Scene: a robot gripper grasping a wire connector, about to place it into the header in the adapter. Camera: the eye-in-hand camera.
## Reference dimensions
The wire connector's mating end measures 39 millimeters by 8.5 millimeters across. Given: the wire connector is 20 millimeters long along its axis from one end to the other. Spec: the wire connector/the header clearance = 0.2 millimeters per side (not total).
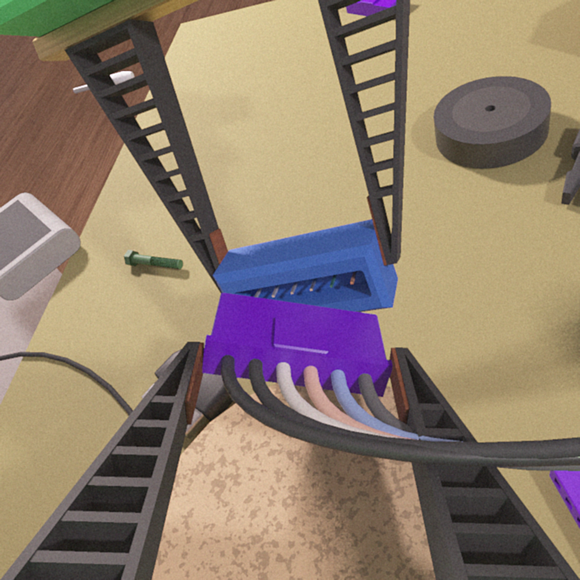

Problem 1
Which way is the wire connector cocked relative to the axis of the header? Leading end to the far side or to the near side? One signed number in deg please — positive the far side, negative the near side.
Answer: 10

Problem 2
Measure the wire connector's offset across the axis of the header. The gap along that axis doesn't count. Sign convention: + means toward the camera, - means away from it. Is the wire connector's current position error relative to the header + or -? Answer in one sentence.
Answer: The error is +.

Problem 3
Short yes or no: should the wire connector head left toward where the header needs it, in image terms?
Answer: Yes

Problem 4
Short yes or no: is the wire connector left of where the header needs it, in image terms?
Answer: No

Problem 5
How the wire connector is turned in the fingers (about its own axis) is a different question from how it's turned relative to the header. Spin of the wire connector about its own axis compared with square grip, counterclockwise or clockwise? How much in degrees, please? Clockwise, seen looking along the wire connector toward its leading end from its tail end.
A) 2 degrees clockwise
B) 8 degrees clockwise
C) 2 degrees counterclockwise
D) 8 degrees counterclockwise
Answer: B

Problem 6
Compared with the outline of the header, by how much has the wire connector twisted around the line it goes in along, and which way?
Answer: Clockwise, 30°.
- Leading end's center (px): (297, 317)
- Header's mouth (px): (300, 294)
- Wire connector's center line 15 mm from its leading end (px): (296, 354)
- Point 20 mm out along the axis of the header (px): (280, 341)
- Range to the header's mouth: 15.3 cm
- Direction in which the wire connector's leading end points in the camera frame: [0.02, -0.52, 0.85]
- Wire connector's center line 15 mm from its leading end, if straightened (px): (281, 358)
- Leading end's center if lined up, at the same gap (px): (284, 332)
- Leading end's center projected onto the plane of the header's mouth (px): (312, 279)
